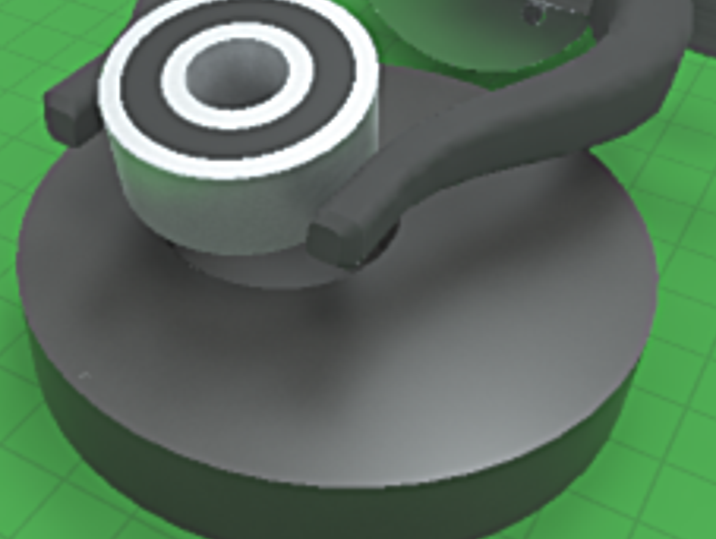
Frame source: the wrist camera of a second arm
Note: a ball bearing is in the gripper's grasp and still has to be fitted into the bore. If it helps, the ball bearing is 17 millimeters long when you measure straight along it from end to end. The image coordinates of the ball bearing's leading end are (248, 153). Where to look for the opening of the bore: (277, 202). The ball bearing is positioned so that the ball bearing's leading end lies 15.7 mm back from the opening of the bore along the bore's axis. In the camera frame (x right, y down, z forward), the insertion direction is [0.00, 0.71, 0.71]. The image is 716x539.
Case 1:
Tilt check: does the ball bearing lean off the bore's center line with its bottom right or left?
right
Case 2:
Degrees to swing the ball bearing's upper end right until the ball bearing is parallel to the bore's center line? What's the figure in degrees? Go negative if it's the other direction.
5
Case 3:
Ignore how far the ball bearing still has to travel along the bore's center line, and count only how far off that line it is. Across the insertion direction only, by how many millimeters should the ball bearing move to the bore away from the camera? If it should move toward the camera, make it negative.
+7 mm
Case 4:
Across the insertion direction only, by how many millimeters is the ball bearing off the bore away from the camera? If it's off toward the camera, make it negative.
-7 mm
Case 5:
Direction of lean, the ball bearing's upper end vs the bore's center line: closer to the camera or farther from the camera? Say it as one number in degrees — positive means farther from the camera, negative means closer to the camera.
-9
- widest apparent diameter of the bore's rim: 242 px
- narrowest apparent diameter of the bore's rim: 154 px
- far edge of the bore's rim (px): (277, 131)
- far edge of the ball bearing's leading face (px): (248, 65)
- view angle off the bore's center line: 51 degrees
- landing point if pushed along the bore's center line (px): (248, 227)
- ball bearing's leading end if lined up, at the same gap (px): (279, 129)
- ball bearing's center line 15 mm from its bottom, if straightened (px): (247, 74)
